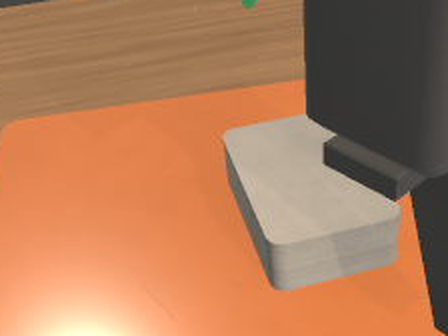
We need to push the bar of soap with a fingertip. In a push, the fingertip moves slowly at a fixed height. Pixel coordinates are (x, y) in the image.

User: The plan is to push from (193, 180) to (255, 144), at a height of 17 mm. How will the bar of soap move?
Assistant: It slides, and turns clockwise by about 25° (seen from above).
